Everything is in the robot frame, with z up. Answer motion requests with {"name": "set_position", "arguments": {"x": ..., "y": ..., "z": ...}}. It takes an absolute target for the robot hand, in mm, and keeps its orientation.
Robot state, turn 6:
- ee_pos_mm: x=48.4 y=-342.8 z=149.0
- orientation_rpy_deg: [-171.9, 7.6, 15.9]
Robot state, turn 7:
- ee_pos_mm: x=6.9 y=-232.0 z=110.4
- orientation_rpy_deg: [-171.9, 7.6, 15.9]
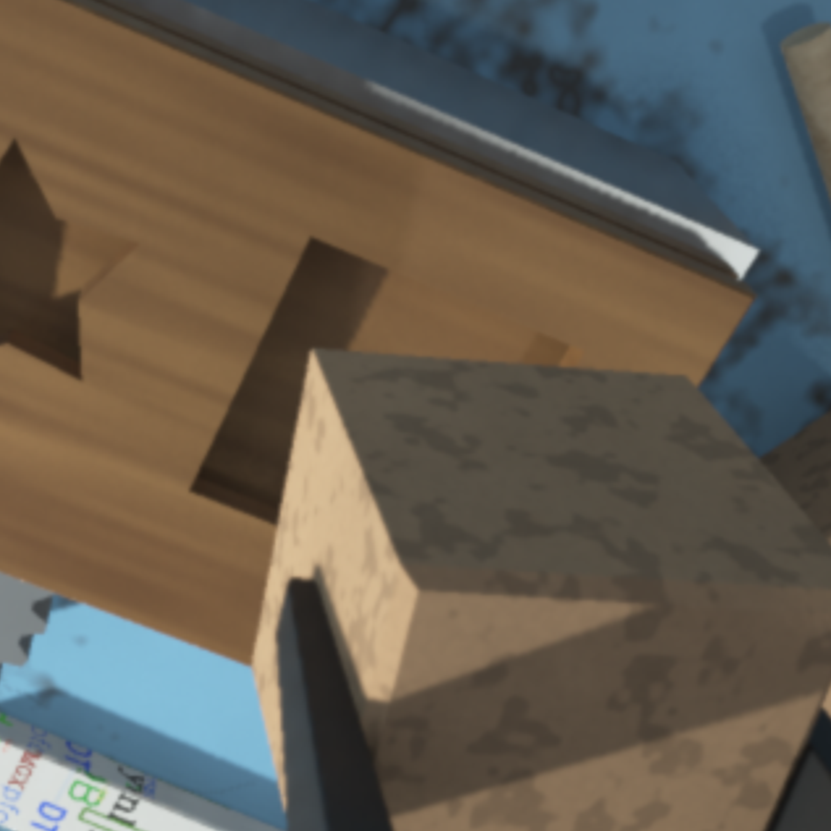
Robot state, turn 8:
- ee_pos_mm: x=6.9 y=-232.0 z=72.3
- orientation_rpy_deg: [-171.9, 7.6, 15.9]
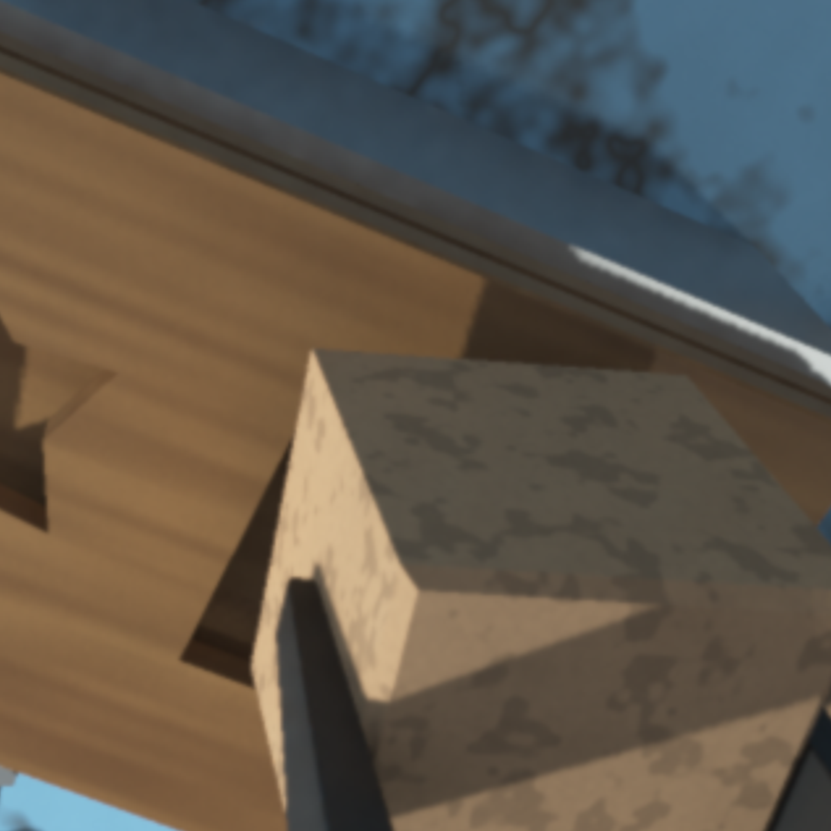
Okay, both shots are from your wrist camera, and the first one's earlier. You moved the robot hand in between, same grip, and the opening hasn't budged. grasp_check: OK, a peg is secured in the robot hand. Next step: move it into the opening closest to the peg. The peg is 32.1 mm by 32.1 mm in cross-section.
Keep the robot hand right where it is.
{"name": "set_position", "arguments": {"x": 6.9, "y": -232.0, "z": 72.3}}

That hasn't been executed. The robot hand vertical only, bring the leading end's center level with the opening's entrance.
{"name": "set_position", "arguments": {"x": 6.9, "y": -232.0, "z": 67.9}}

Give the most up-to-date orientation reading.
[-171.9, 7.6, 15.9]
